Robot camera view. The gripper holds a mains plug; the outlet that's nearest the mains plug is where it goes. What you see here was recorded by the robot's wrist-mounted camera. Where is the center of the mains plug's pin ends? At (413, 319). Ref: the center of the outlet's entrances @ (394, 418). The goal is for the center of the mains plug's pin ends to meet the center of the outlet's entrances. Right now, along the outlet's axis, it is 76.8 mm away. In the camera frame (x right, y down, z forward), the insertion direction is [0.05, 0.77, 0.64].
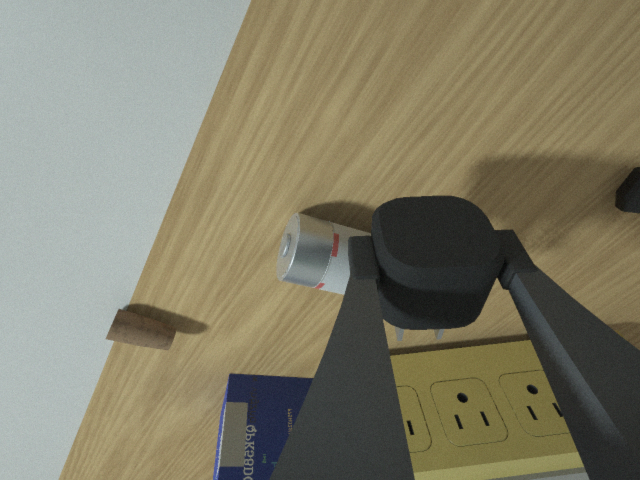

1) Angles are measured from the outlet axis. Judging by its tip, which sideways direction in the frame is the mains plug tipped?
Left
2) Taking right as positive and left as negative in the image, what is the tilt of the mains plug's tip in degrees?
-2°
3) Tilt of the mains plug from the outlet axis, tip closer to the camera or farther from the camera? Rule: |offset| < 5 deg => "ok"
ok
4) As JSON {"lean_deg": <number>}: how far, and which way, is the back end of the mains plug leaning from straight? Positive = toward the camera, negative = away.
{"lean_deg": 4}
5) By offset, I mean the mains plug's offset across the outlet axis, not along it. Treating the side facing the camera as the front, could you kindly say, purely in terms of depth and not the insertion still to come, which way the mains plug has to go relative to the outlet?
Toward the back
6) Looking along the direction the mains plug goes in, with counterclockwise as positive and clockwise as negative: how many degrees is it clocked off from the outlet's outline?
-4°
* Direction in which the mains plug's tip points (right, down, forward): [0.04, 0.72, 0.69]
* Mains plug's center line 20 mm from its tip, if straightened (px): (421, 278)
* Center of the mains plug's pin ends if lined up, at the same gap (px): (412, 316)
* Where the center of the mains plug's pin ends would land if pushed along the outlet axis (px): (394, 420)
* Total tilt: 4 deg
